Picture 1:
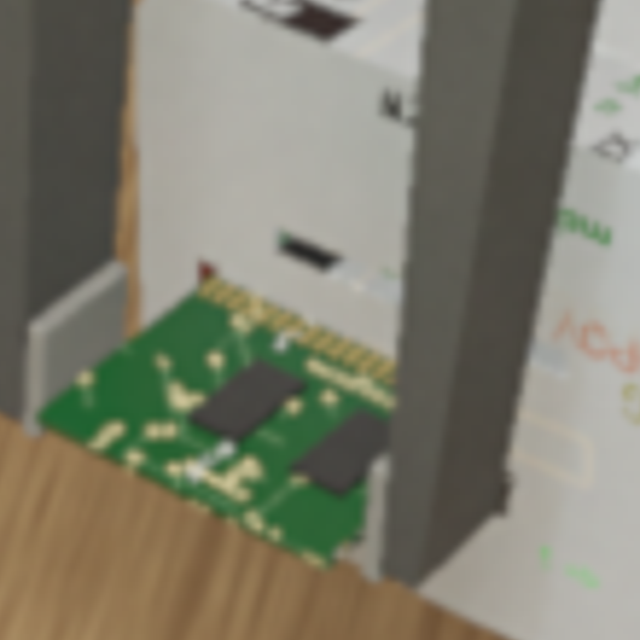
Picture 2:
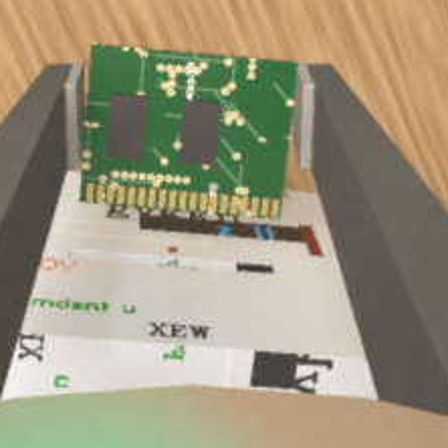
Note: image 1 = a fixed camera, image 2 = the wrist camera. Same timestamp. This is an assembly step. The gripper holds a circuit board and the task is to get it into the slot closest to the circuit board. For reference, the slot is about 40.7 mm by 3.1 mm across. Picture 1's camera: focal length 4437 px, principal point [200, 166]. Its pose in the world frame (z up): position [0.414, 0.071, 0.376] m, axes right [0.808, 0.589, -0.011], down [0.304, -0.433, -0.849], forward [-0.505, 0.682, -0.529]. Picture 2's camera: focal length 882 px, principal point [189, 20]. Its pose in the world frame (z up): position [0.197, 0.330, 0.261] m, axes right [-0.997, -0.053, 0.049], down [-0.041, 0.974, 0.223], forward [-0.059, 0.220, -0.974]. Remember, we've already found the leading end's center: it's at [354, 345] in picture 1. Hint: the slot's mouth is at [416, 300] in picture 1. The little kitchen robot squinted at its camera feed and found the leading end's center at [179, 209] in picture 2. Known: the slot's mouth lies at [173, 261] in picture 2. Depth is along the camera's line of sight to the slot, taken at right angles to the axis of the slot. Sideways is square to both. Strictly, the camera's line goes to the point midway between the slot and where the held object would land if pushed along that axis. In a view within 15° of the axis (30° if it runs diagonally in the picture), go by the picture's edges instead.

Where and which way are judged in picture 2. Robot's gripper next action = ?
Swing the circuit board's back end 3° closer to the camera, pivoting on its leading end. Twist it 3° counterclockwise, as seen from its back end. Then guide it straight in.
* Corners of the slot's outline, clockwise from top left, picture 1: [274, 227], [566, 354], [565, 377], [274, 250]
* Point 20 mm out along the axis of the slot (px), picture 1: [305, 380]
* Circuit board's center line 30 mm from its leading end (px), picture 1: [183, 485]
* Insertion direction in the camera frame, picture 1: [0.64, -0.41, 0.65]
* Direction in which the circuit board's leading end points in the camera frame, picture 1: [0.62, -0.47, 0.63]
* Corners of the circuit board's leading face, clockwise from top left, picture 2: [80, 199], [278, 216], [279, 219], [79, 202]
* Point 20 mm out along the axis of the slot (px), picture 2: [184, 167]
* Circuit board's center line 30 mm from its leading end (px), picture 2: [194, 59]
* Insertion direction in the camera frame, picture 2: [-0.11, 0.97, 0.22]
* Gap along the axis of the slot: 11.1 mm
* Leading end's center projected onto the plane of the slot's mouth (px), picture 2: [173, 261]
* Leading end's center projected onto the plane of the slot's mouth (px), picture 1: [416, 301]
